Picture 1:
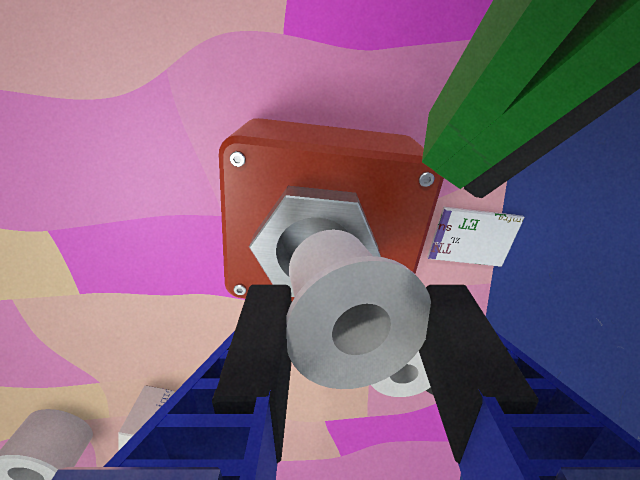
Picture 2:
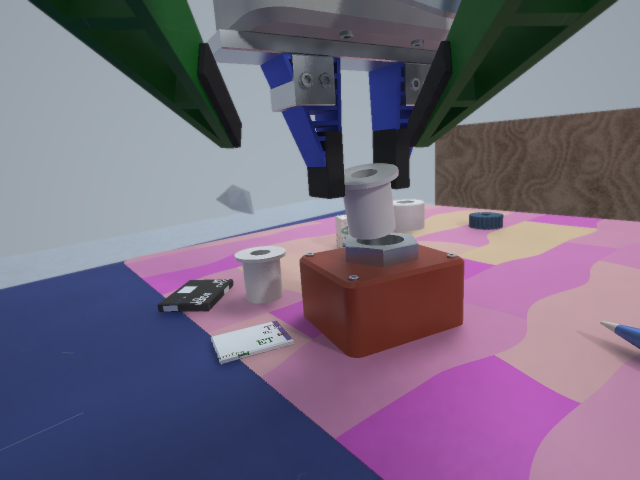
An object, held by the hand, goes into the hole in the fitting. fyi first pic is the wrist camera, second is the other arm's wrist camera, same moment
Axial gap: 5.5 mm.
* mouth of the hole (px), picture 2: (380, 239)
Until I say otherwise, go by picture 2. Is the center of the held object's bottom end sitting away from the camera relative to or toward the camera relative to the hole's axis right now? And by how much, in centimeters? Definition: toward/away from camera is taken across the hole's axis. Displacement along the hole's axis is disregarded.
0.15 cm toward
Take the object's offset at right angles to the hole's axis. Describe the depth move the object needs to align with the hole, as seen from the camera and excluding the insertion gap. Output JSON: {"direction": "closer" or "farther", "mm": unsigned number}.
{"direction": "farther", "mm": 1.5}
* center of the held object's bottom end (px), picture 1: (329, 268)
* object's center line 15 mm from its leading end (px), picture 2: (367, 198)
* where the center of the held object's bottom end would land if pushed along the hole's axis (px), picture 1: (329, 256)
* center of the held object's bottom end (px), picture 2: (372, 228)
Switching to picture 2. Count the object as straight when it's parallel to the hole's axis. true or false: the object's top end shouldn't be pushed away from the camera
false
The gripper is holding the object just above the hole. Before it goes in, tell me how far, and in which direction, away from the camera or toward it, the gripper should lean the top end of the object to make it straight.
13 degrees, away from the camera
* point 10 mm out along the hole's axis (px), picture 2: (379, 218)
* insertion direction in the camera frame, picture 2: [0.07, 0.97, 0.23]
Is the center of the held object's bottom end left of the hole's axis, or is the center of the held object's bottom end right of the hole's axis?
left
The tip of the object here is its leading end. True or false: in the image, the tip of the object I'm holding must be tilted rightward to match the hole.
False
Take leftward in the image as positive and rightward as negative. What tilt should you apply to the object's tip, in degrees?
5°
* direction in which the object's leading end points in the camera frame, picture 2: [0.18, 0.89, 0.42]
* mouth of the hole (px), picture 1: (315, 253)
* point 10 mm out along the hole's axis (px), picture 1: (315, 274)
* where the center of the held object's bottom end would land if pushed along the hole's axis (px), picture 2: (372, 240)
